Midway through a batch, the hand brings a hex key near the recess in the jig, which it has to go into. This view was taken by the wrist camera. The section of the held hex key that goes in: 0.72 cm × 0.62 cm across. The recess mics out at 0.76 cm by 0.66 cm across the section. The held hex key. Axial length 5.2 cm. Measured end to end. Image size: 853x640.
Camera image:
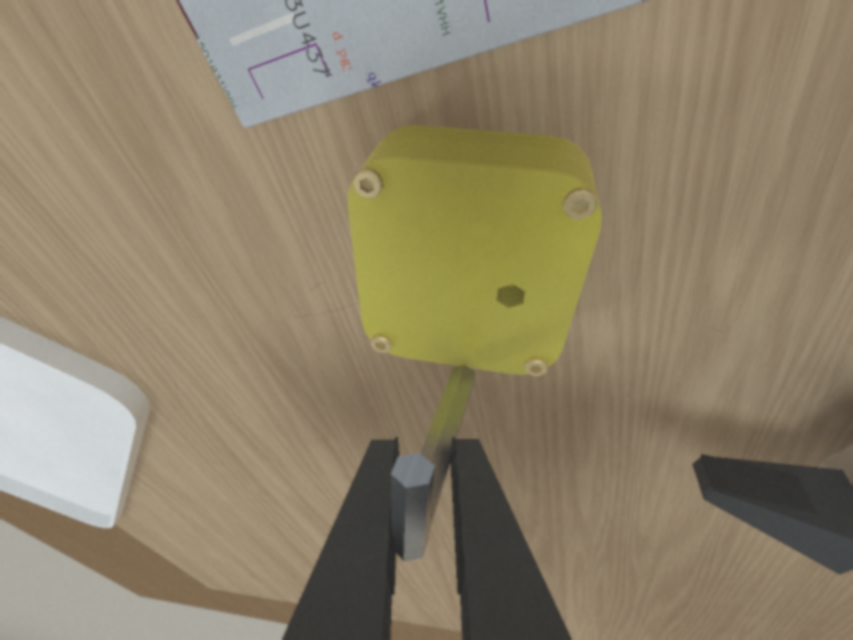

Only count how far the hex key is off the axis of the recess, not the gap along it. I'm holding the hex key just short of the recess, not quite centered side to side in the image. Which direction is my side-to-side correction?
Rightward.
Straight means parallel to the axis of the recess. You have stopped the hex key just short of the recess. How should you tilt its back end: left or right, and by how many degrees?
Right, 5°
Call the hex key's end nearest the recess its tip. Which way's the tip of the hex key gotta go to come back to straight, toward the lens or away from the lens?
Toward
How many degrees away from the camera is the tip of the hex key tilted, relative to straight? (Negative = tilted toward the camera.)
11°
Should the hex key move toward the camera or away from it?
toward
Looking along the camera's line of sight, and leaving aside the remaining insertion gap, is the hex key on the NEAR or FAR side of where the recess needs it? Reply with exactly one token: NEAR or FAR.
FAR
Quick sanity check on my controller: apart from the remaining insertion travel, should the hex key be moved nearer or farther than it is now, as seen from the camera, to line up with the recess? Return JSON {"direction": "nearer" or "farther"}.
{"direction": "nearer"}
